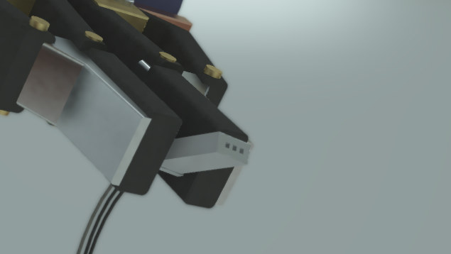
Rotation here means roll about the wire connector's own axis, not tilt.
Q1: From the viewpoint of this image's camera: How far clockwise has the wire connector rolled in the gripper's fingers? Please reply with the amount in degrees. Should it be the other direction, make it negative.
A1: 7
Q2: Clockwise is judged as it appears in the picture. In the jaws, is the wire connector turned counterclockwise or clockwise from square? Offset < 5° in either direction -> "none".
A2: Clockwise
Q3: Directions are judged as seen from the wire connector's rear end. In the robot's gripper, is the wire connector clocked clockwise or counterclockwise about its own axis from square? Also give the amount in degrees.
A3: Counterclockwise, 7°
